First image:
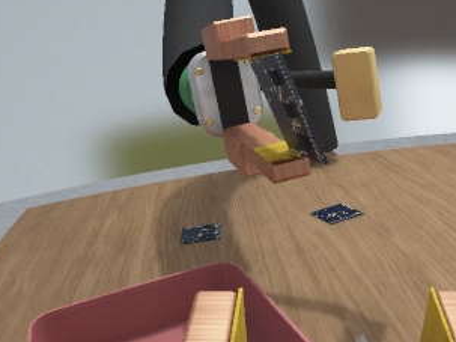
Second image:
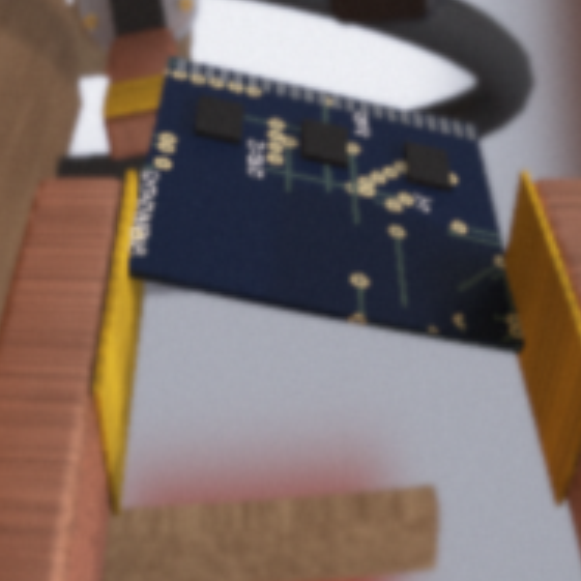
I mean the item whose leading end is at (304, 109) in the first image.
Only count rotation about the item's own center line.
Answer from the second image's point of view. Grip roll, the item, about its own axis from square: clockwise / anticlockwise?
Clockwise
